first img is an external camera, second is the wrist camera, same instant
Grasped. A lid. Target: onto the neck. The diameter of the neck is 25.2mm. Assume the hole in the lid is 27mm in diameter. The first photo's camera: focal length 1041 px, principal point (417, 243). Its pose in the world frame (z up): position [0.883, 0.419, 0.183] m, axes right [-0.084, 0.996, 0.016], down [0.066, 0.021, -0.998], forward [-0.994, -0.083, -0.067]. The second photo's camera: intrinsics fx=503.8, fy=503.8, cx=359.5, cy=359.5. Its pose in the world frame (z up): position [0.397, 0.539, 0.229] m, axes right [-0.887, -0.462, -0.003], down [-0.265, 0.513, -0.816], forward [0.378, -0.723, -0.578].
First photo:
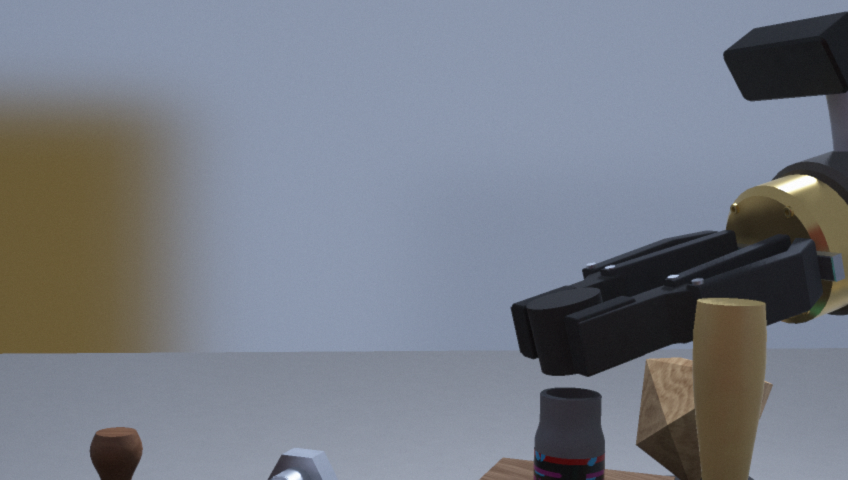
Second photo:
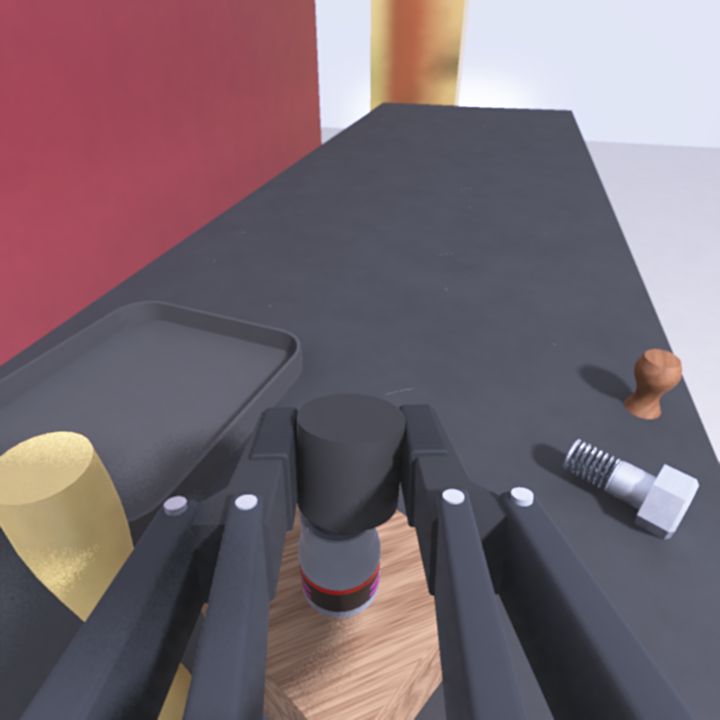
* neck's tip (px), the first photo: (570, 393)
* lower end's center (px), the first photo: (578, 363)
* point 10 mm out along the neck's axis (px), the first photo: (571, 369)
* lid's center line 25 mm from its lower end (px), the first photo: (564, 306)
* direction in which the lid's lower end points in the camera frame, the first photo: [0.24, 0.96, 0.12]
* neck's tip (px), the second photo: (337, 509)
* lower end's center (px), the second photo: (347, 499)
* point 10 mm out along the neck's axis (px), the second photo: (336, 488)
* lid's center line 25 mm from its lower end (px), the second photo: (350, 426)
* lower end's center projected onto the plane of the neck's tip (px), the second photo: (348, 522)
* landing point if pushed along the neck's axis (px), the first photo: (577, 390)

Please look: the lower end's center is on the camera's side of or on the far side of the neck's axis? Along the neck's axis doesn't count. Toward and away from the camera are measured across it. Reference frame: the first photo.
far side

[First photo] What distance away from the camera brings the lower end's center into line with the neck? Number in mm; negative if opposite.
-5.8

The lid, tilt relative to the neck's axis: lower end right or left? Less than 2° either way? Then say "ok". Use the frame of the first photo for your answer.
right

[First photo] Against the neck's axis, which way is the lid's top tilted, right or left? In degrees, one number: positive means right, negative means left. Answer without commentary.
-14

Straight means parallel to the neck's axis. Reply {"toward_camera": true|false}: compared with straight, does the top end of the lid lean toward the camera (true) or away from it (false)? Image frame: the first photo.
{"toward_camera": true}

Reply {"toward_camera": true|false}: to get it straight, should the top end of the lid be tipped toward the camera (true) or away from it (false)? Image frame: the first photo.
{"toward_camera": false}
